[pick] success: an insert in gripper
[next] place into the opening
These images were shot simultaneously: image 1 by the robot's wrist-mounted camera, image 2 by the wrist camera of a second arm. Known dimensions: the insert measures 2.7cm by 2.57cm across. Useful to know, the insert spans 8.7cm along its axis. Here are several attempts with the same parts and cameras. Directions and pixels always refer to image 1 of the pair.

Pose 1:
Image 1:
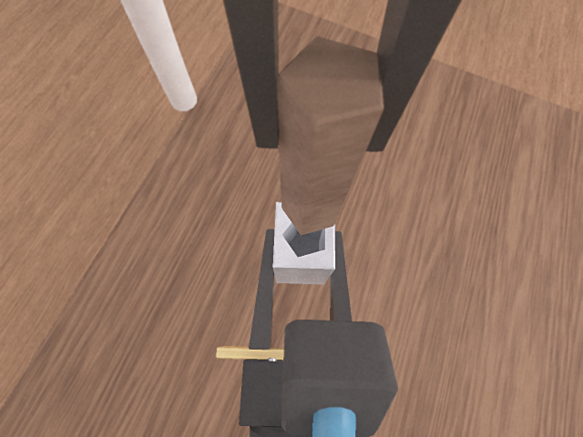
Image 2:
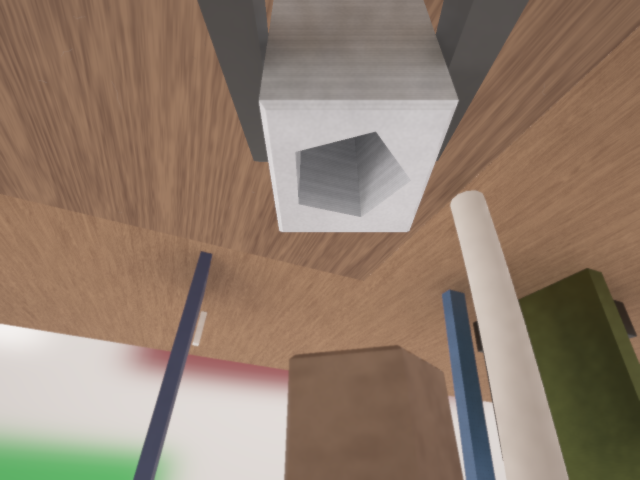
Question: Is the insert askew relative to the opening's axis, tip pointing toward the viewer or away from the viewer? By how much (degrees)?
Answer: 0°

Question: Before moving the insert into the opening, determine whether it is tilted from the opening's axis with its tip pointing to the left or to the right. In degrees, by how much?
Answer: 0°

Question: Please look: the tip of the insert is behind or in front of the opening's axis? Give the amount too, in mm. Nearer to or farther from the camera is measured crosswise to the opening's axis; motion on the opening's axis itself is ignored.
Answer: 0 mm

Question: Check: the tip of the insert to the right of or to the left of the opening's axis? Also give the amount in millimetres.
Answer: 0 mm

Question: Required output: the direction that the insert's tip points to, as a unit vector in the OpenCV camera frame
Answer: [0.00, 0.32, 0.95]

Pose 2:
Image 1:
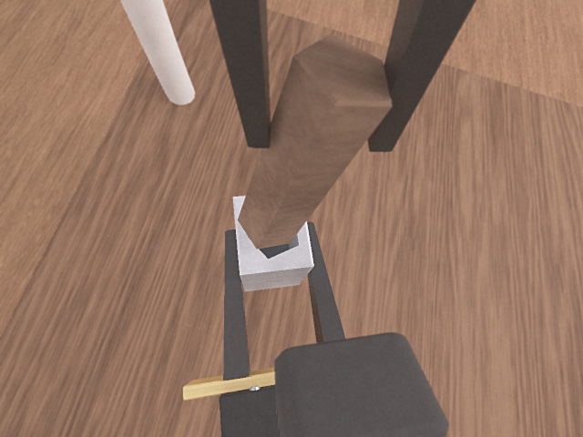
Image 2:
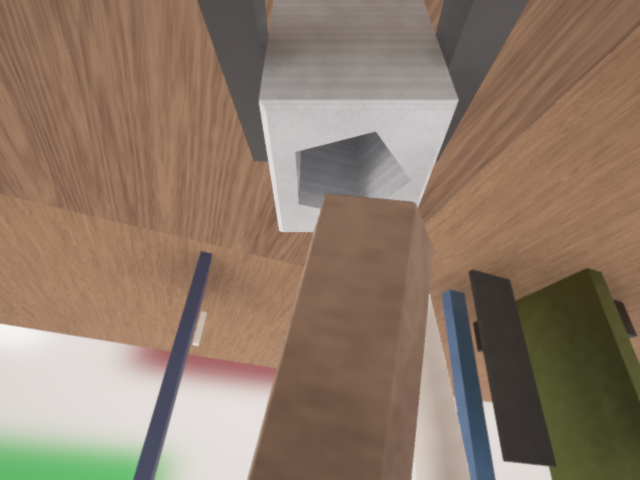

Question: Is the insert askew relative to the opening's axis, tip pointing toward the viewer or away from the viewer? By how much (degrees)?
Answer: Toward, 9°

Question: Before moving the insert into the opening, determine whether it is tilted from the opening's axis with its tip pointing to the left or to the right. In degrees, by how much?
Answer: Left, 11°

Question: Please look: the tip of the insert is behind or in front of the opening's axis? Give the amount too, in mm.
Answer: In front, 2 mm

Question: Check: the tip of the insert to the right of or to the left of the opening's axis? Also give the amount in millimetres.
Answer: Left, 4 mm

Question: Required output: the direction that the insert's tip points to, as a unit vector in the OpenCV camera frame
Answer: [-0.29, 0.44, 0.85]
